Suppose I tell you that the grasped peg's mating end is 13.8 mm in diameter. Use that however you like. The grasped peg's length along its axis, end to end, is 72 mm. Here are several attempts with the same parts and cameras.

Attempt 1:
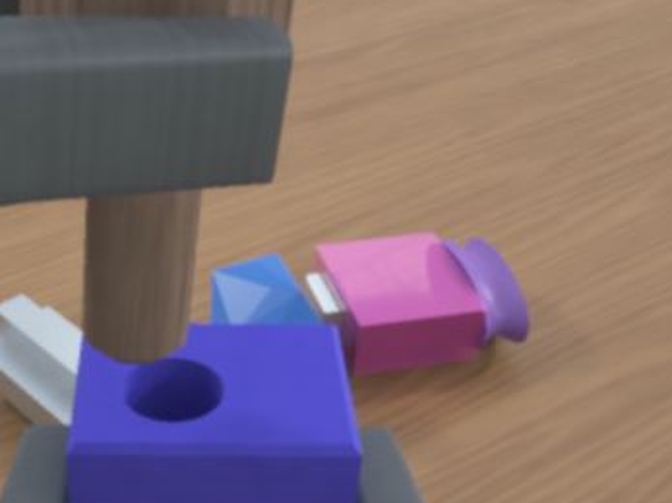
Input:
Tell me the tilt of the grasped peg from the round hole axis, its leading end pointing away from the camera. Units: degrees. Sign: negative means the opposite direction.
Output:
-2.1
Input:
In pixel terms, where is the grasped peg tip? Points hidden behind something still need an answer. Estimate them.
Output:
(134, 343)
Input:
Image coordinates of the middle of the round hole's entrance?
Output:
(172, 389)
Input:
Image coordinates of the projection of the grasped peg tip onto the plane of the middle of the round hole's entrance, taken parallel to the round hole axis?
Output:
(135, 401)

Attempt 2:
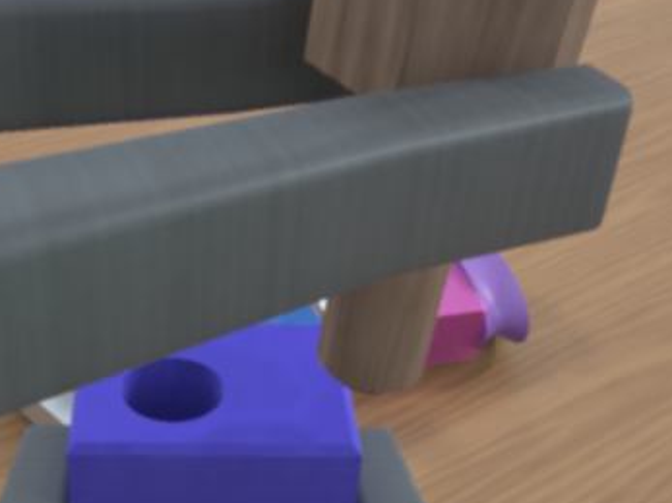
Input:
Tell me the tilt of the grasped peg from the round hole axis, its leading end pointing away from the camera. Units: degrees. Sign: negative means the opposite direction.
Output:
0.4
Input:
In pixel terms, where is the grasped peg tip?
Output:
(366, 370)
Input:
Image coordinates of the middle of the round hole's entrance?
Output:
(172, 389)
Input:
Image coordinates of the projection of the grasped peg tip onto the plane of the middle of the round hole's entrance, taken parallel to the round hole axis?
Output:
(360, 411)

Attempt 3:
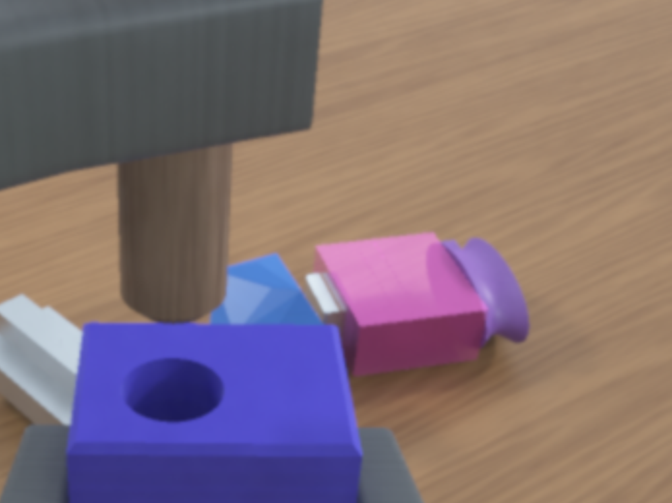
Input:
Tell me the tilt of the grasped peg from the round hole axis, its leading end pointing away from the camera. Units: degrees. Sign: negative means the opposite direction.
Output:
0.0
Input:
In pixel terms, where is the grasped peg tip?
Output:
(173, 303)
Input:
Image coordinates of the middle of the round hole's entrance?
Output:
(172, 389)
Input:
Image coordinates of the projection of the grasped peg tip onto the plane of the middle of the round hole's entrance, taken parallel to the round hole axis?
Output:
(172, 389)

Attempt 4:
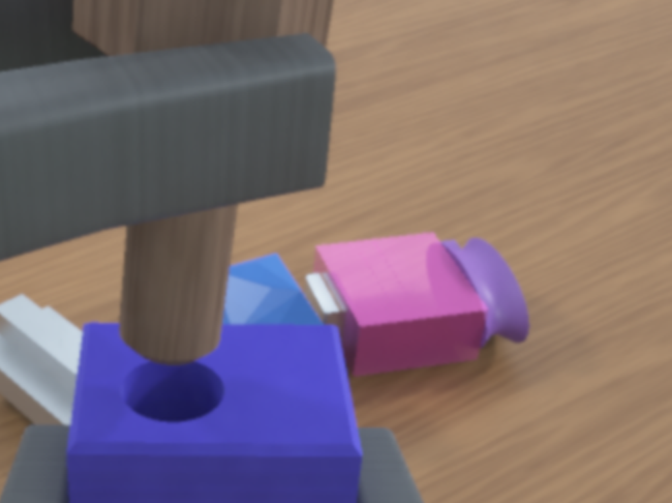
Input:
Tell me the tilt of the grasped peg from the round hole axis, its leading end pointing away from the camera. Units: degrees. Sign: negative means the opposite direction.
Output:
-4.4
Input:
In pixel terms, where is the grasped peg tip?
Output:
(168, 345)
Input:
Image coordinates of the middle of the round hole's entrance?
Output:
(172, 389)
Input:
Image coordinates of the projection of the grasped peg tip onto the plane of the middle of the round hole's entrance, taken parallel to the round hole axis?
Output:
(168, 381)

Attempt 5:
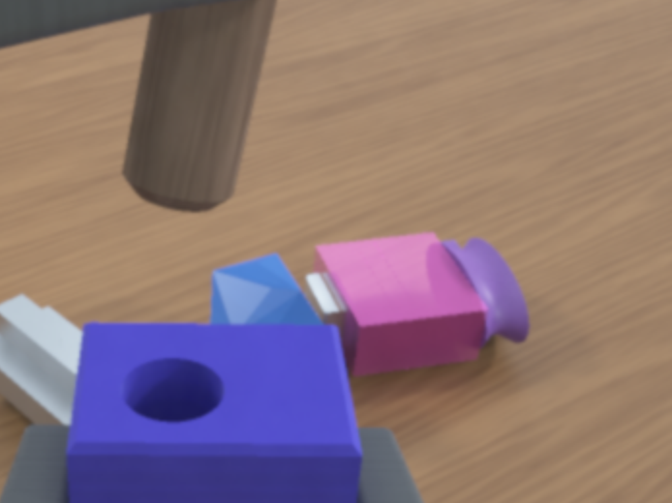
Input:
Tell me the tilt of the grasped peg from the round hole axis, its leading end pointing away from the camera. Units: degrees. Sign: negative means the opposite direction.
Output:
-11.8
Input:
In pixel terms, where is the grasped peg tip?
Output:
(174, 198)
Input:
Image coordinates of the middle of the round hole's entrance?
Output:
(172, 389)
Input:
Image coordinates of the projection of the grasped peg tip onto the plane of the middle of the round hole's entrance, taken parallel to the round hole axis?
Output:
(173, 388)

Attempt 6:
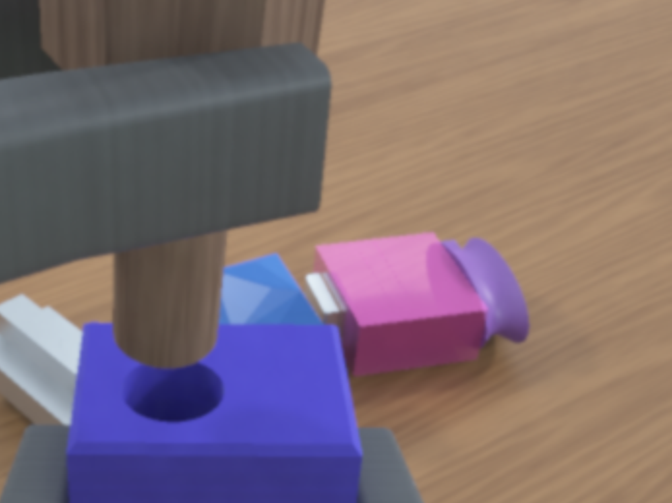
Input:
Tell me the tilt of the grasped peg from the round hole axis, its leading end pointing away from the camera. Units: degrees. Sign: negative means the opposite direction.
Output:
5.9
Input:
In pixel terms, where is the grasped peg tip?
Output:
(164, 343)
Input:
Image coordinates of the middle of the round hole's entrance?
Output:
(172, 389)
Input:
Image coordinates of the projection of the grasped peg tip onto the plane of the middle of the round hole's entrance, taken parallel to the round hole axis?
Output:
(164, 394)

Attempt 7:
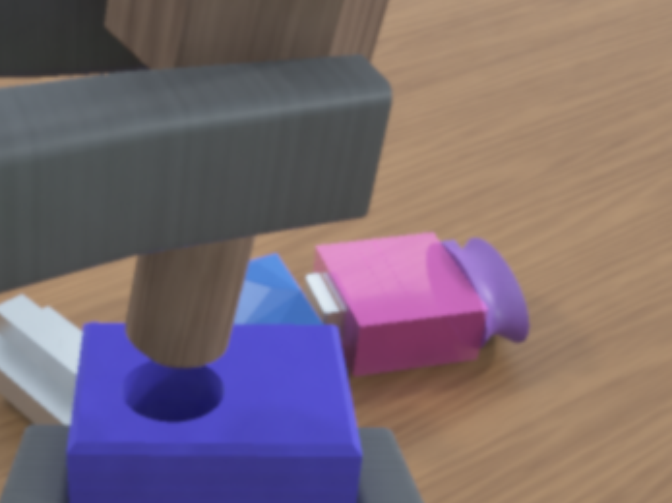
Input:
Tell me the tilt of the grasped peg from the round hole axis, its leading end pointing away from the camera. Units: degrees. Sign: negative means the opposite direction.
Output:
1.6
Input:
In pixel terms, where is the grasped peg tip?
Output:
(174, 345)
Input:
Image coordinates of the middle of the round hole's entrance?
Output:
(172, 389)
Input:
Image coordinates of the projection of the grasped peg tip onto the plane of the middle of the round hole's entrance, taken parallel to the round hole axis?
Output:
(173, 396)

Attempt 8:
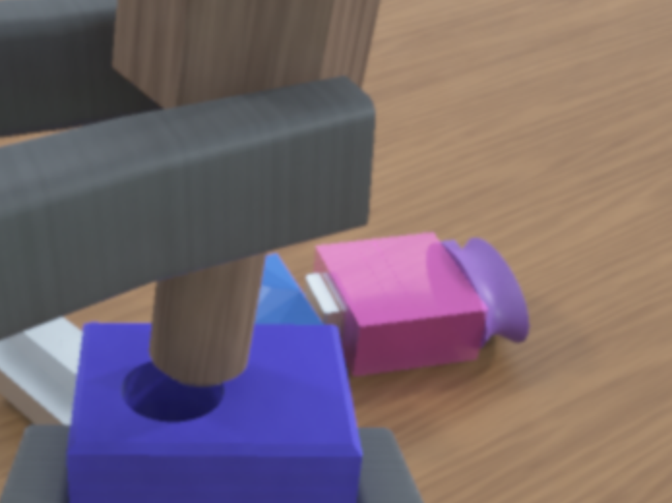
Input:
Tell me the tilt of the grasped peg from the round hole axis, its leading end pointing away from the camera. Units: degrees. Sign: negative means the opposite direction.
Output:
-1.3
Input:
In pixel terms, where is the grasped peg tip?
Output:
(196, 365)
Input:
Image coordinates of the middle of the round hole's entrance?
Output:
(172, 389)
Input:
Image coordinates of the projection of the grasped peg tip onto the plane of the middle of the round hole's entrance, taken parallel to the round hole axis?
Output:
(196, 377)
